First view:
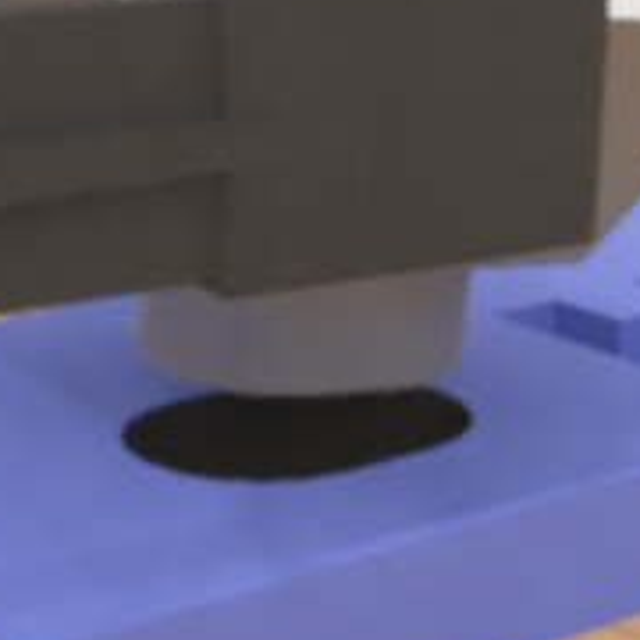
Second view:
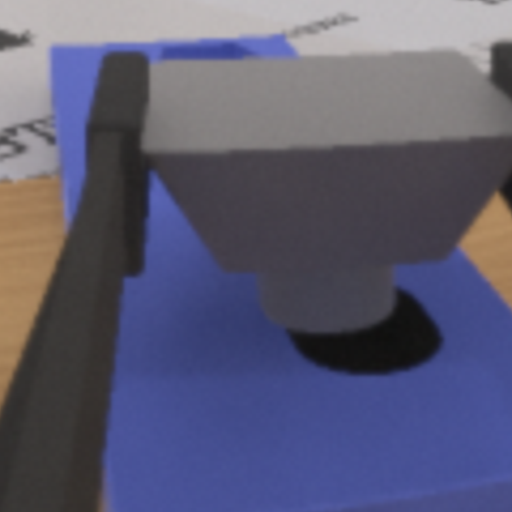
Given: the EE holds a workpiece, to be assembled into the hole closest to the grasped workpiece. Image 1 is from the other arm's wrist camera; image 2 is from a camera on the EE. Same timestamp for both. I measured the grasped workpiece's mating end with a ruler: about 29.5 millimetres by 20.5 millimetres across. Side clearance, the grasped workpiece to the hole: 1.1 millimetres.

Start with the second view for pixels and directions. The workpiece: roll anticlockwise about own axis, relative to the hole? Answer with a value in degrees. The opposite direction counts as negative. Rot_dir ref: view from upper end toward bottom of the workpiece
-8

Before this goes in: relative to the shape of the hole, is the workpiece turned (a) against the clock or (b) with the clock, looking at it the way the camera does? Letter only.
b

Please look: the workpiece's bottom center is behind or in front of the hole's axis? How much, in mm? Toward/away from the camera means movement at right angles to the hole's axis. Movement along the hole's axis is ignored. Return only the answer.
behind, 2.3 mm

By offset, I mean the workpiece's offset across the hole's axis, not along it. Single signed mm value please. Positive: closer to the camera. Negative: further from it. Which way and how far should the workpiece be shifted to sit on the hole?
2.3

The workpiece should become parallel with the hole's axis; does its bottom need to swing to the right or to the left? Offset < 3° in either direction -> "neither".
neither

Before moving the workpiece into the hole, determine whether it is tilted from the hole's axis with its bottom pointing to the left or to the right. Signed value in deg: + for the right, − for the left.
1

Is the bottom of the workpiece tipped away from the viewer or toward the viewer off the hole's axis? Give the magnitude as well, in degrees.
toward, 5°
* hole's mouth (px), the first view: (298, 424)
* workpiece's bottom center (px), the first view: (297, 361)
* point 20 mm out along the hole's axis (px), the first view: (303, 191)
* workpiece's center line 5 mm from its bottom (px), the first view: (303, 304)
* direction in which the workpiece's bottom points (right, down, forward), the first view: [-0.08, 0.94, 0.32]
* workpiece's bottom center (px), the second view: (324, 296)
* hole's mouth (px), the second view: (359, 324)
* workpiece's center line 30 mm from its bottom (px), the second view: (323, 112)
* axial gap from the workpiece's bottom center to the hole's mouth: 3.7 mm
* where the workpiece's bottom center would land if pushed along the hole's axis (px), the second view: (323, 316)
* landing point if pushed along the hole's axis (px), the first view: (296, 402)
